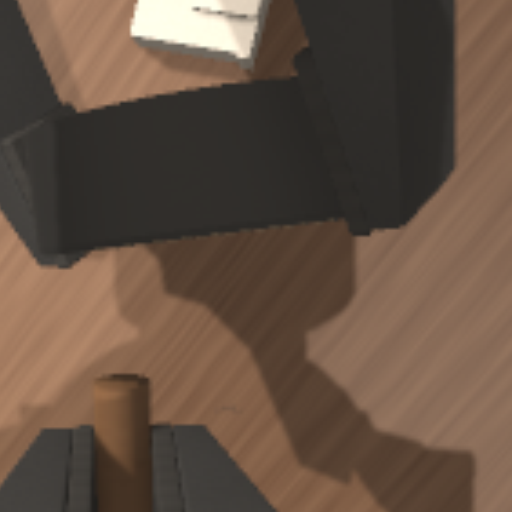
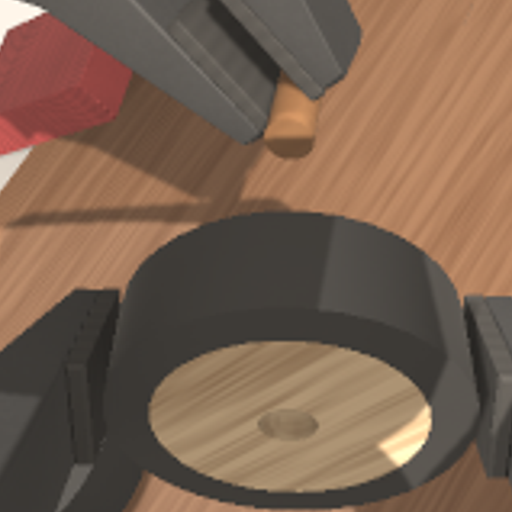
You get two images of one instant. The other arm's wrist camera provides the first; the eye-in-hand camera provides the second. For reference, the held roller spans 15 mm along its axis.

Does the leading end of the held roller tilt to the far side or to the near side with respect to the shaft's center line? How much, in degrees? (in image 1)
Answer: 5° to the near side
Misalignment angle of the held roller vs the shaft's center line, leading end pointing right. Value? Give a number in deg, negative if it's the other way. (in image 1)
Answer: 5
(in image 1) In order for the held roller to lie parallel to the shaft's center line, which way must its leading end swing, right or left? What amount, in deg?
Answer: 5° left
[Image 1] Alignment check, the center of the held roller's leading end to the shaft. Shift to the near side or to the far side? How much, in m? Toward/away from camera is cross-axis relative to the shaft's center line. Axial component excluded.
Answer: 0.0160 m to the near side
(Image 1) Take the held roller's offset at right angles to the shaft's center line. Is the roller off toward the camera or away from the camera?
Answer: away from the camera
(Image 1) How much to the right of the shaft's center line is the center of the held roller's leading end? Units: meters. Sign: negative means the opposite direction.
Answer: 0.0112
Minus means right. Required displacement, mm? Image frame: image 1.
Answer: 11.2 mm
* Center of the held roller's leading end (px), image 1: (213, 235)
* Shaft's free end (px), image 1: (121, 380)
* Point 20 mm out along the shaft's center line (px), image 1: (115, 202)
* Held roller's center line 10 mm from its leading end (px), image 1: (204, 155)
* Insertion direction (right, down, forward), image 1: [0.04, 0.98, 0.20]
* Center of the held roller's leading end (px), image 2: (289, 326)
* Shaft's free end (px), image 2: (288, 140)
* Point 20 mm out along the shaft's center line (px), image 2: (263, 252)
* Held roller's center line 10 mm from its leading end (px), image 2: (288, 391)
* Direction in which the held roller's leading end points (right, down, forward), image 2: [0.05, -0.70, 0.71]
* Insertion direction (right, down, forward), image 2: [0.18, -0.69, 0.70]
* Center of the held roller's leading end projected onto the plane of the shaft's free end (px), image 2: (303, 247)
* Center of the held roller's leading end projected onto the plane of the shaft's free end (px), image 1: (214, 350)
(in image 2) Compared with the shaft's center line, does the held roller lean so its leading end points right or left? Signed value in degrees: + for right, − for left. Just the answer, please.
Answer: -7
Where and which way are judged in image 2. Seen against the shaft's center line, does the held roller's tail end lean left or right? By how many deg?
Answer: 7° right
